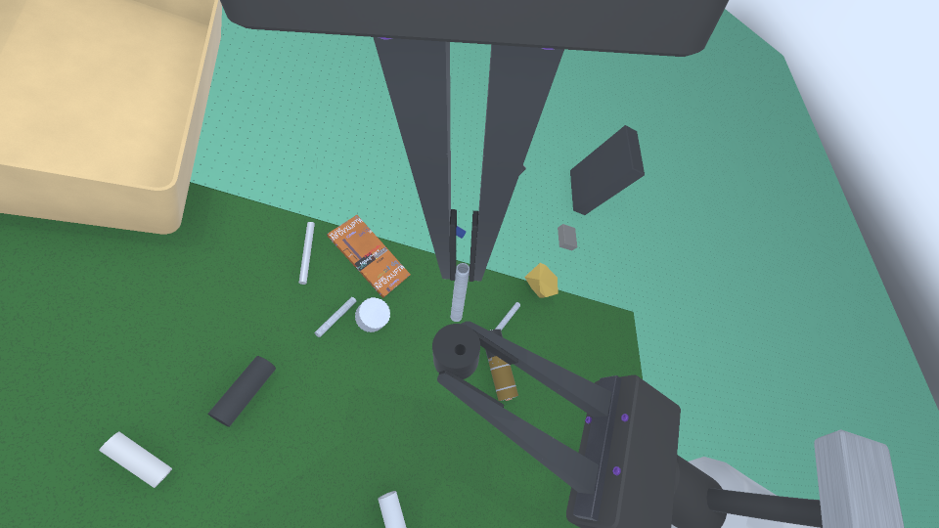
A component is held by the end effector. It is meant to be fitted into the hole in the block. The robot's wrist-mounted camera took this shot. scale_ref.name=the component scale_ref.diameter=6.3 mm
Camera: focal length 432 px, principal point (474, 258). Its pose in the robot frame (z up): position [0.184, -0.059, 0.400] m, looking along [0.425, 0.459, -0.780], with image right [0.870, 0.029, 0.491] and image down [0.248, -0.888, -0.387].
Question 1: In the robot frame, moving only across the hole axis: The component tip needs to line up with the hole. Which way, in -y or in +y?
-y
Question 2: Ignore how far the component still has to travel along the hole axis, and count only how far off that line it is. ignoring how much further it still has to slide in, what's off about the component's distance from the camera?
it's too far
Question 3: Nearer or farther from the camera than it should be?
farther
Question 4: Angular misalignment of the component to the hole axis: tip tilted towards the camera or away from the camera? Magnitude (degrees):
0.0°
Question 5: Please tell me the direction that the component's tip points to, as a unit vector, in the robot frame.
[0.40, -0.14, -0.90]
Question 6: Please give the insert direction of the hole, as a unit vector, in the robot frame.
[0.45, -0.14, -0.88]
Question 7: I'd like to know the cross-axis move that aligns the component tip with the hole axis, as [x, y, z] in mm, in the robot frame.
[1.8, -10.7, 2.7]
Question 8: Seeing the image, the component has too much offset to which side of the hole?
The left
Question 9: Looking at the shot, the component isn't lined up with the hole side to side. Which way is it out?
Left
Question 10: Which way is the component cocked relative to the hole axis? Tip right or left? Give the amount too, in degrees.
Left, 3.3°
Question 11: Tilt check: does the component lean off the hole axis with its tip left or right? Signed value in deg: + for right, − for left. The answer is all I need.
-3.3
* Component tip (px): (456, 316)
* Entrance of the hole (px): (460, 349)
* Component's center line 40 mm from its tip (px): (461, 276)
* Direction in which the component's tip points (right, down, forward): [-0.10, 0.58, 0.81]
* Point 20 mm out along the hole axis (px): (460, 334)
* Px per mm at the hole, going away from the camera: 1.7
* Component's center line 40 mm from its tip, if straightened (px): (456, 276)
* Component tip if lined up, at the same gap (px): (460, 335)
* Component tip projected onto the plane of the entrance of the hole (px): (456, 332)
